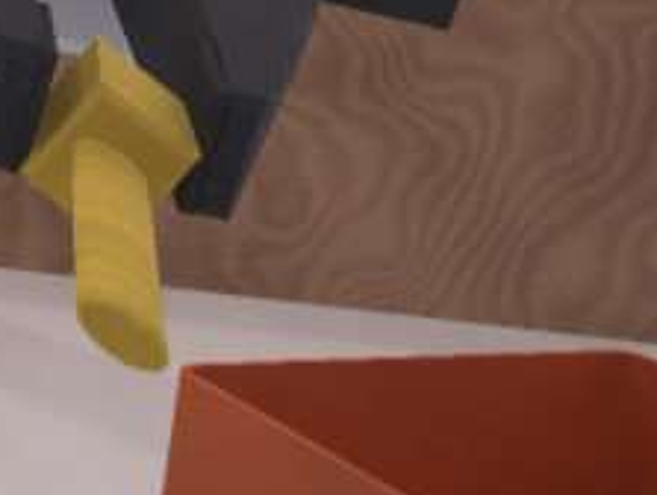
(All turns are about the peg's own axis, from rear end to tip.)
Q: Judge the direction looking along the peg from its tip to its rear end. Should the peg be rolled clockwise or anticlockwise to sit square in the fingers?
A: Anticlockwise
